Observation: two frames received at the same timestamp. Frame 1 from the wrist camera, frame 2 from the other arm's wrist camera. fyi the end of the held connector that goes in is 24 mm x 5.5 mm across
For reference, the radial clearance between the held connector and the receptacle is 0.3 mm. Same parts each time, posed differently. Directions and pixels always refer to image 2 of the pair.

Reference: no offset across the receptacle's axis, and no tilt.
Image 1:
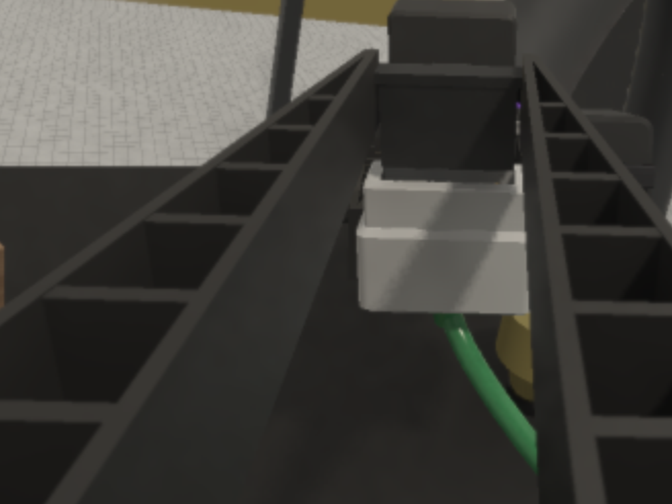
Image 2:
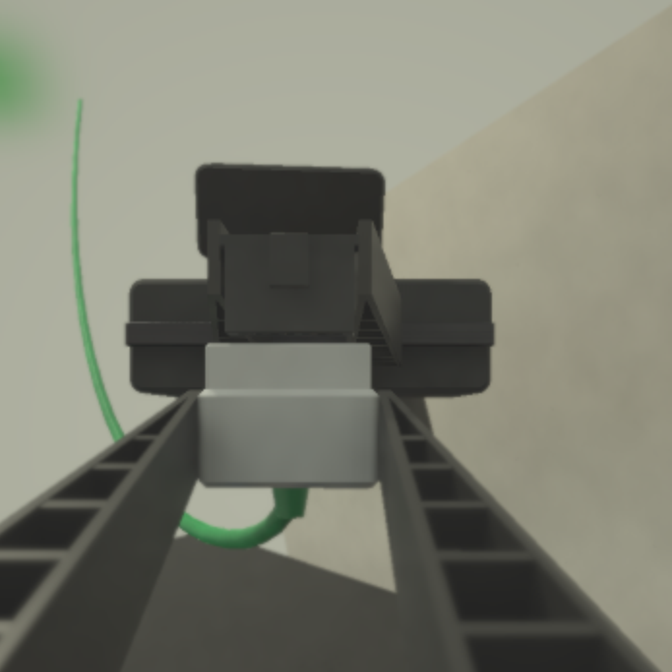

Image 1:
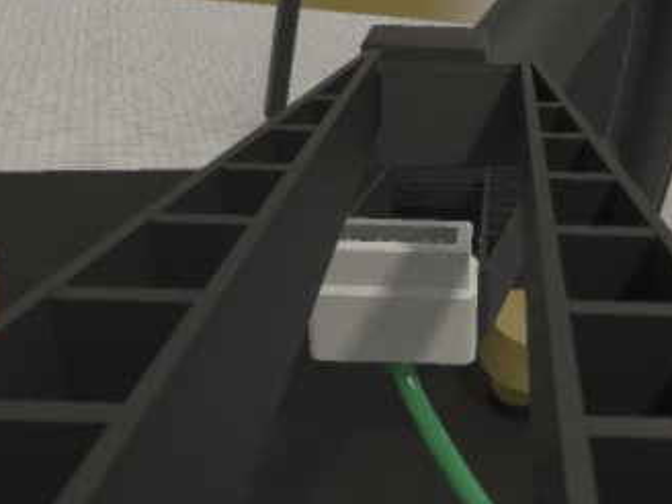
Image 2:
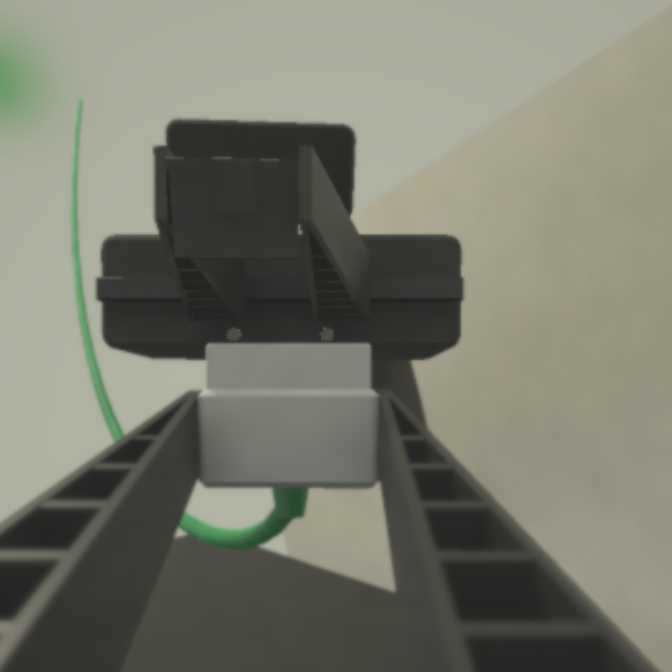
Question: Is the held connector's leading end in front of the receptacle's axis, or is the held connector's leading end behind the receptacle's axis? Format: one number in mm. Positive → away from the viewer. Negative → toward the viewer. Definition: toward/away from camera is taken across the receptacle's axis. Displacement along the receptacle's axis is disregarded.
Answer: 7.9

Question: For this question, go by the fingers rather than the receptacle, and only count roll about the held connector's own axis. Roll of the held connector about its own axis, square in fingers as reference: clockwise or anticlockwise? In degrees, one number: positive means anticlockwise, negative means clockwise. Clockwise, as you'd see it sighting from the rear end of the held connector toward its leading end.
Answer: 9

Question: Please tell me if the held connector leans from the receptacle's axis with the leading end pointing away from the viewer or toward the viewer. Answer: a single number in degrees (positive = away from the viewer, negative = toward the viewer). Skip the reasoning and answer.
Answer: 21

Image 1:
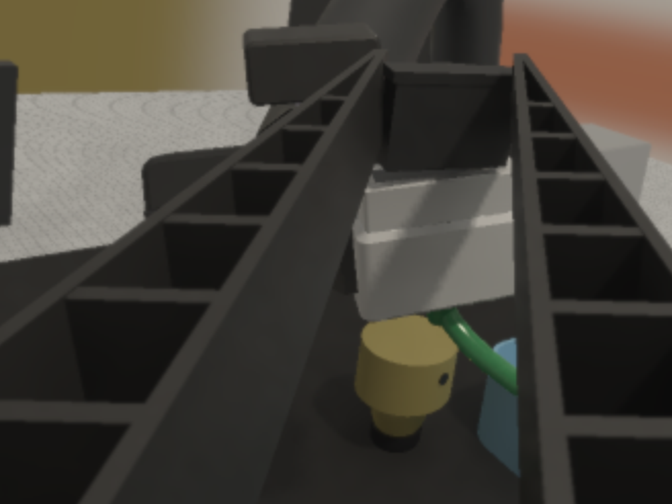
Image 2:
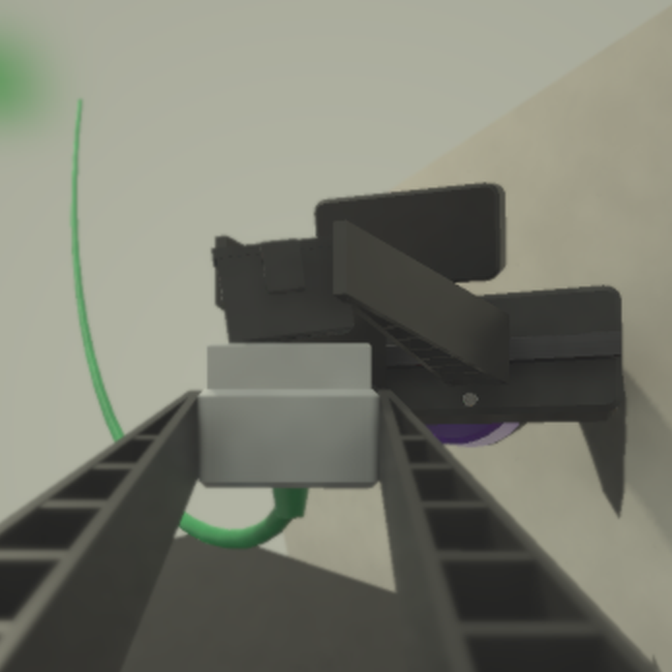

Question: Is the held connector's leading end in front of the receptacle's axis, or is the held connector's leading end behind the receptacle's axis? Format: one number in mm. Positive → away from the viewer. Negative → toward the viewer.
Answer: 2.8

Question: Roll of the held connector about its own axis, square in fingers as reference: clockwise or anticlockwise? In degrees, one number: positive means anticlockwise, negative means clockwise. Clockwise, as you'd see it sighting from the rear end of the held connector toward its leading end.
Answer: 29

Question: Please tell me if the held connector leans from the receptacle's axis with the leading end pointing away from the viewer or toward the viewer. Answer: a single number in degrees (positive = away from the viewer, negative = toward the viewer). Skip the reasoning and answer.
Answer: -3

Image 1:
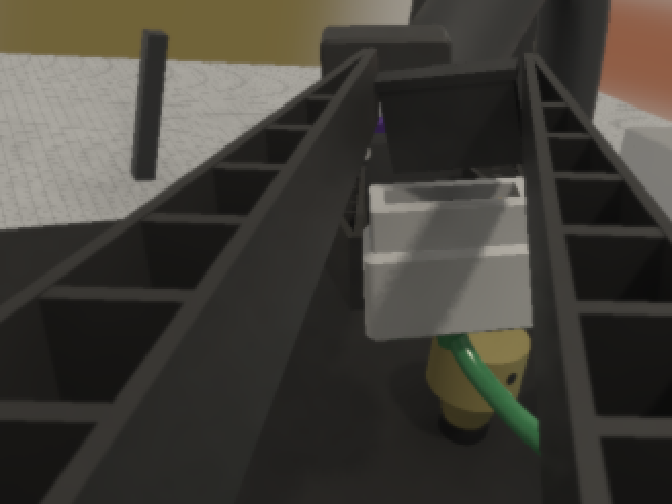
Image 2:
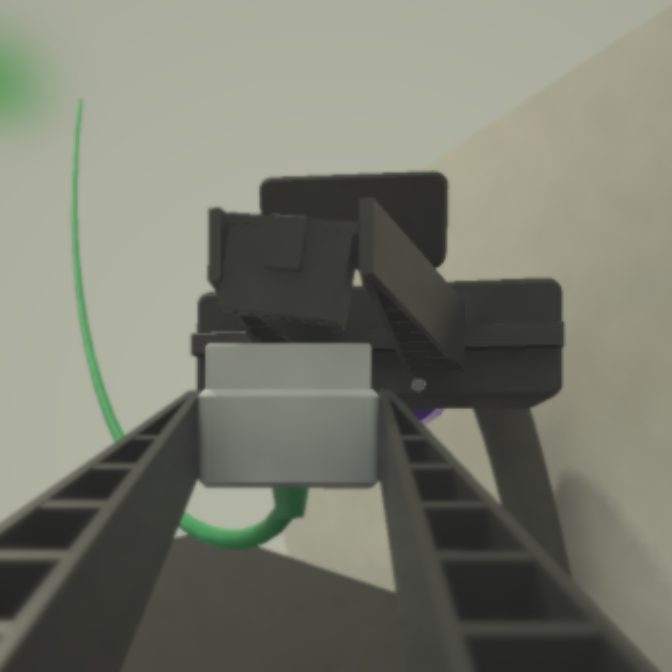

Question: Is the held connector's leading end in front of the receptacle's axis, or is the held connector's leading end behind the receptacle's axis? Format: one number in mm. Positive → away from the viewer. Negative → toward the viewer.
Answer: -1.4

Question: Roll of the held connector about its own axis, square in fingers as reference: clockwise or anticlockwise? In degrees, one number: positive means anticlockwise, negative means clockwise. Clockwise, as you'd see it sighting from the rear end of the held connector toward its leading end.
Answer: -6

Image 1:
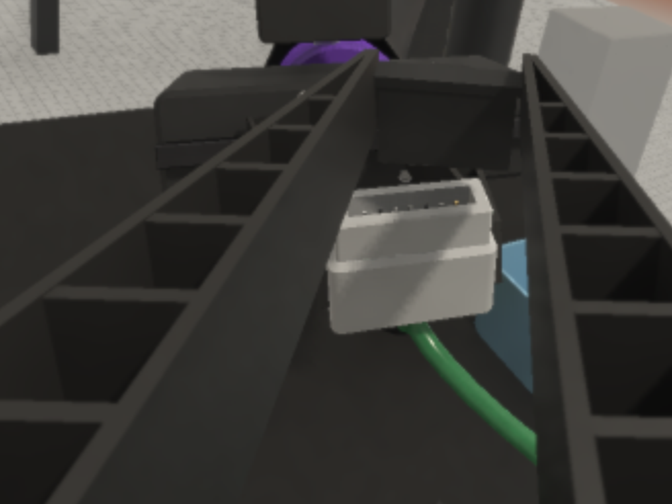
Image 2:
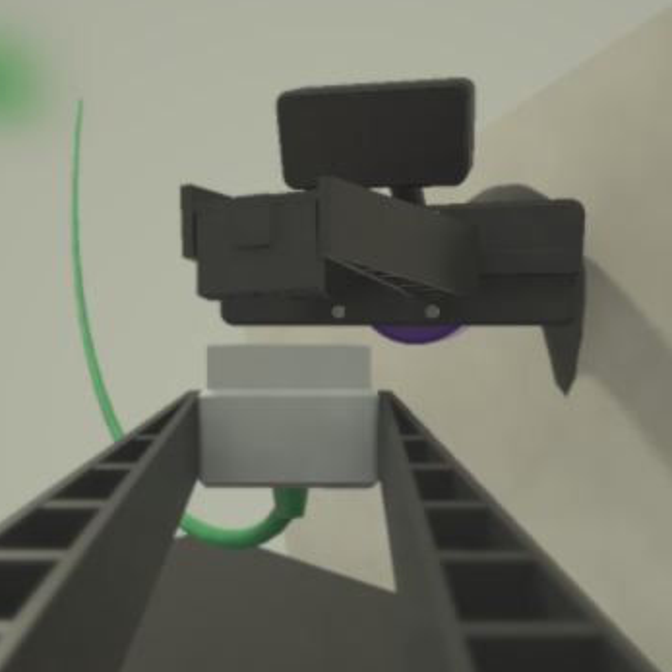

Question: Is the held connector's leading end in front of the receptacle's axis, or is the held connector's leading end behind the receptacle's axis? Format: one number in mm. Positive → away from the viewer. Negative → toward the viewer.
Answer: 2.4

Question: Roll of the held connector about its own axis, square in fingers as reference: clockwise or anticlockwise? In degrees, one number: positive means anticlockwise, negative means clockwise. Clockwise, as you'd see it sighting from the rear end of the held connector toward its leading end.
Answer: 0

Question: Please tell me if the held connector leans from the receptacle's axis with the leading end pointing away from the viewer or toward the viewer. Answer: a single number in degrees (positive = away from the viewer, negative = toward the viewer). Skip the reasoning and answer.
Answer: -2

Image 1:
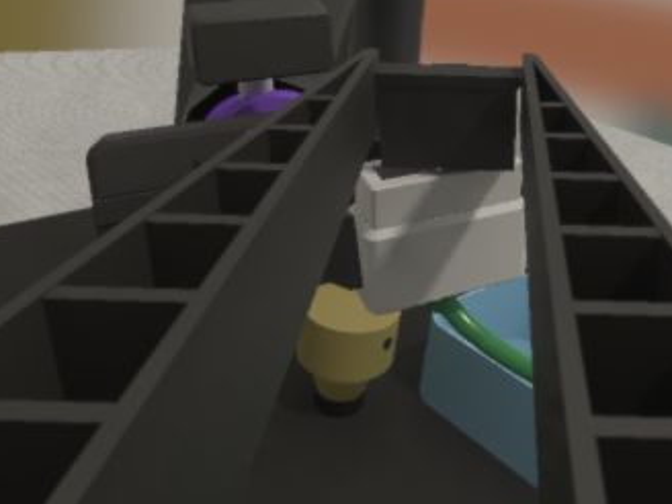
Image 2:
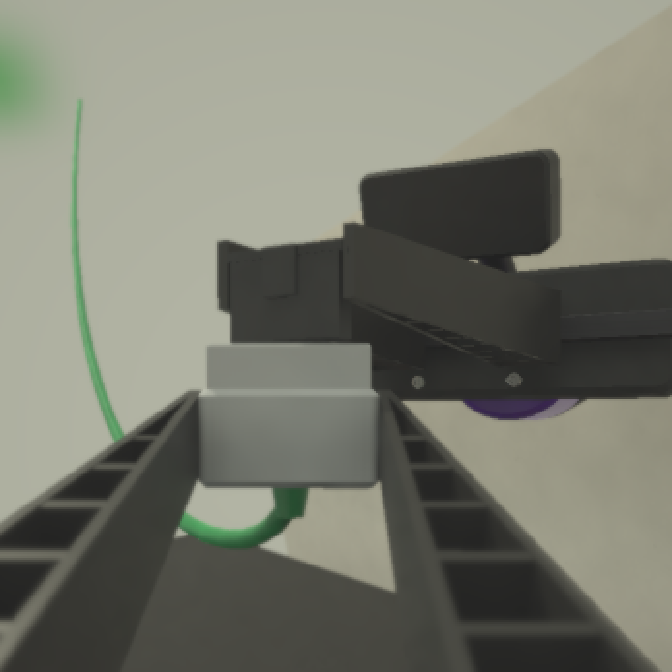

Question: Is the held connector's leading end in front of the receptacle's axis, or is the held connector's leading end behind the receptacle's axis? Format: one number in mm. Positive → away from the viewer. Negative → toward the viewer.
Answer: 3.7

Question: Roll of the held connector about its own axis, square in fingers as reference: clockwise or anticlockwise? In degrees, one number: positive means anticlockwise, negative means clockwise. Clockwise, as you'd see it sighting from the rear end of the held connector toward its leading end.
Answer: 0

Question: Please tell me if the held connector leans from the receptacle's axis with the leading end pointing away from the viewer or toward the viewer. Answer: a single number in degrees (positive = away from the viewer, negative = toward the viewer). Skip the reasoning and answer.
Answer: 0
